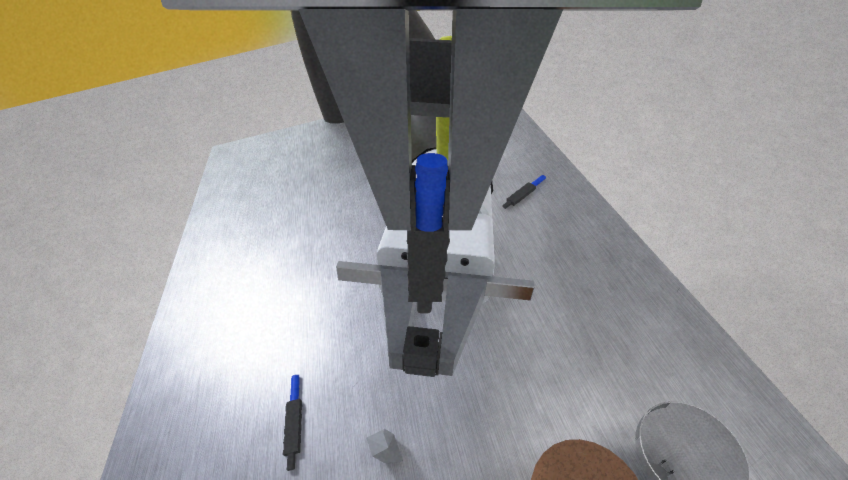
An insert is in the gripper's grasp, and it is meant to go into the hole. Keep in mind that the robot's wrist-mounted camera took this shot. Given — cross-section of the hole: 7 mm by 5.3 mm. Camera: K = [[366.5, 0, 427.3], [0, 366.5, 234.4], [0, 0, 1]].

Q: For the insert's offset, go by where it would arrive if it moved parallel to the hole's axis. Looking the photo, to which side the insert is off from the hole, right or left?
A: Right
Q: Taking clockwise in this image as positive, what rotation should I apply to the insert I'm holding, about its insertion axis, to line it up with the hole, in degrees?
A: +8°
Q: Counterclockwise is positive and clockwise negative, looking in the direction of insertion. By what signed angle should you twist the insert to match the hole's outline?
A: -8°
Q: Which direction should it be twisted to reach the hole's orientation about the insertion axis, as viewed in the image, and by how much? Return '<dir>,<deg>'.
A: clockwise,8
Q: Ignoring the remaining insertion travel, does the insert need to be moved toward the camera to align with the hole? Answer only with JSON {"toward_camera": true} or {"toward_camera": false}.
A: {"toward_camera": true}
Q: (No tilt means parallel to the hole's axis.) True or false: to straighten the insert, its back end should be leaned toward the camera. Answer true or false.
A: false
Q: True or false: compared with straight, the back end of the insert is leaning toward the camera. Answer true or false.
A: true
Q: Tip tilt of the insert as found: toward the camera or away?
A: As found, the tip is tilted 4° away from the camera.
